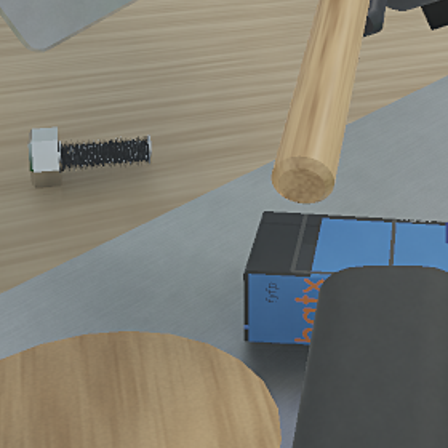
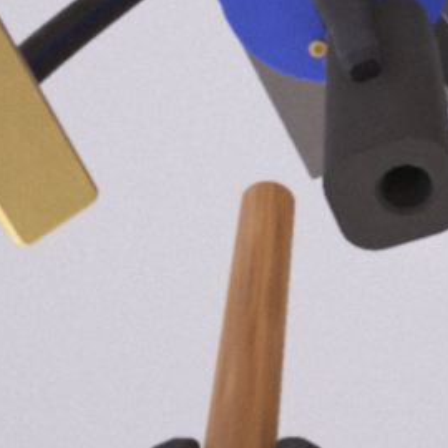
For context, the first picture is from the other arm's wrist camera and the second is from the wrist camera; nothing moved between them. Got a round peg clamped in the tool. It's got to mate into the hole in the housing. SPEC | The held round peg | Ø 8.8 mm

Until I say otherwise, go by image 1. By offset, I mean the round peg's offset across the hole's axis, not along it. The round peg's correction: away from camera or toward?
Away from the camera.
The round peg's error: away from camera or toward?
Toward the camera.
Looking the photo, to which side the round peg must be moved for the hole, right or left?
Right
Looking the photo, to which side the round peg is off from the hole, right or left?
Left
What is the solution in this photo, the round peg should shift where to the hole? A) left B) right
B
